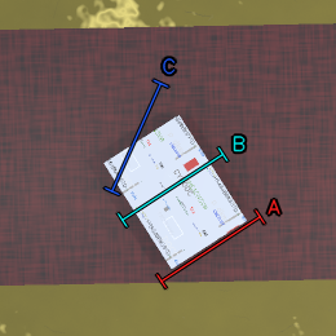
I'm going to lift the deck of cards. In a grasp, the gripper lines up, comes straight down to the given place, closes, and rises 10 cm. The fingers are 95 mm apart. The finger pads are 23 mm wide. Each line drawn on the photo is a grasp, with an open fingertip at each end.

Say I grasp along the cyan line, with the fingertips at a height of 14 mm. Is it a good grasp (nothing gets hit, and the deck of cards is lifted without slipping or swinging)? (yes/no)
yes
